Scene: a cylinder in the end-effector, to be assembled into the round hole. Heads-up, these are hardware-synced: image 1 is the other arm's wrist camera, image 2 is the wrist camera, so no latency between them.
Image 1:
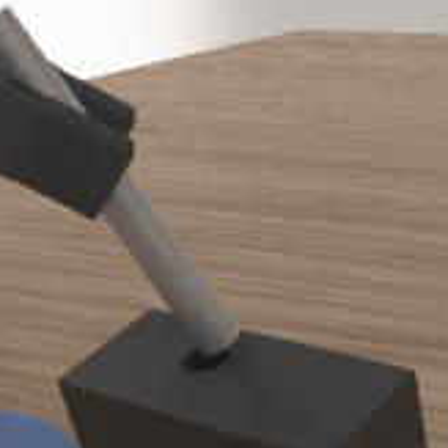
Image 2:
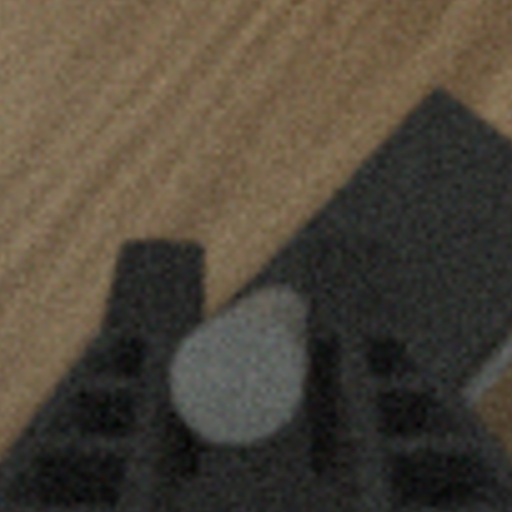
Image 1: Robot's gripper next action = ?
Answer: Swing the cylinder's tail end 18.9° right and 4.8° closer to the camera, pivoting on its leading end. Move the cylinder 4 mm left and 3 mm closer to the camera. Then push it straight in.
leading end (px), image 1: [220, 340]
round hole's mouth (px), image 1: [205, 358]
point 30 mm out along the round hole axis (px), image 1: [170, 232]
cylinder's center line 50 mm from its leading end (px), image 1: [84, 151]
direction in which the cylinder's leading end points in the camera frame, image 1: [0.54, 0.71, 0.44]
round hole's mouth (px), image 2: [298, 351]
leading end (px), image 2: [275, 321]
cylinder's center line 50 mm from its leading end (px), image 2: [257, 348]
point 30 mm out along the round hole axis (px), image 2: [306, 285]
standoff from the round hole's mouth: 2 mm
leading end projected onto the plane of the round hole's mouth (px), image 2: [275, 325]
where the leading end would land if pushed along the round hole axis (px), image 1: [222, 347]
